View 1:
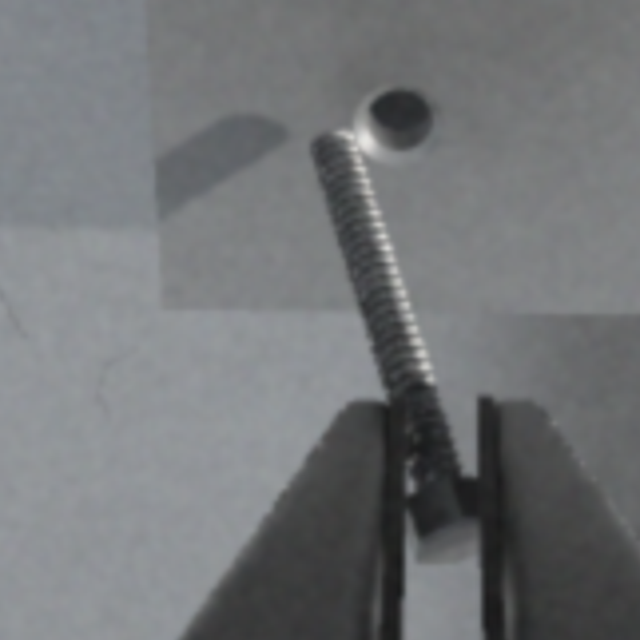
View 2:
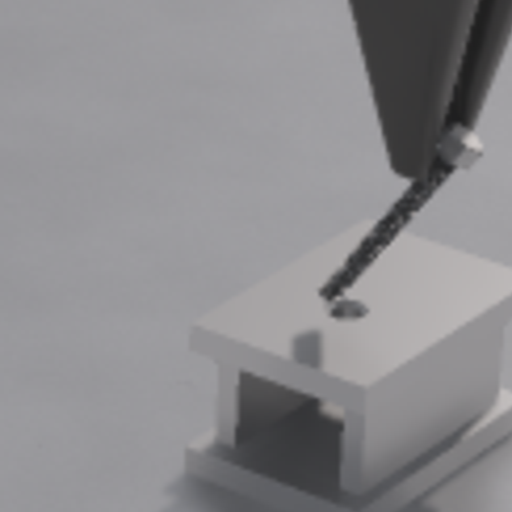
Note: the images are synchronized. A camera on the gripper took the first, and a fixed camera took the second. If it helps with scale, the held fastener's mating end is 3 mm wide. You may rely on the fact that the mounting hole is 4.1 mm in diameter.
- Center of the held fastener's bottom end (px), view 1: (332, 141)
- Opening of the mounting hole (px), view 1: (399, 125)
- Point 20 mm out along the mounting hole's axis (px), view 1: (392, 284)
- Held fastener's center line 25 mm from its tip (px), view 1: (451, 517)
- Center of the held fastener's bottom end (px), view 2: (326, 296)
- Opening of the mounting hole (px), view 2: (345, 309)
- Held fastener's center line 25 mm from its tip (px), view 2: (458, 147)
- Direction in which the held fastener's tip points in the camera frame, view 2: [-0.57, 0.66, 0.49]
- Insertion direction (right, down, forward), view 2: [-0.01, 0.87, 0.50]
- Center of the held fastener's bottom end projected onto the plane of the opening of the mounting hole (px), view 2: (325, 320)
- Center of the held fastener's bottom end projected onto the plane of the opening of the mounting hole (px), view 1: (334, 119)
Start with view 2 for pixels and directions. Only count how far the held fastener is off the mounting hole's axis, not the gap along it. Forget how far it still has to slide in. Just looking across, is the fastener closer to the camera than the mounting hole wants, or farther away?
closer
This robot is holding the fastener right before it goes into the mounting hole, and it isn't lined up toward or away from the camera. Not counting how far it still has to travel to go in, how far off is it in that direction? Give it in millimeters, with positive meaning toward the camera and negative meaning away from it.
+3 mm
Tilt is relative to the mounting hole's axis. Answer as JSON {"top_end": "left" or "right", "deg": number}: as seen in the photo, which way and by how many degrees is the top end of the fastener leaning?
{"top_end": "right", "deg": 35}
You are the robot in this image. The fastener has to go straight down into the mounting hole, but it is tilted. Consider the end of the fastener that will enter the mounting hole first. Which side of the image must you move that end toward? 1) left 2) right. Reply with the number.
2
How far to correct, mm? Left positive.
-2 mm
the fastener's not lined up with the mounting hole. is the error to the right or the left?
to the left
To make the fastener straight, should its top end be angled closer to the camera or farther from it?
It should be angled farther from the camera.
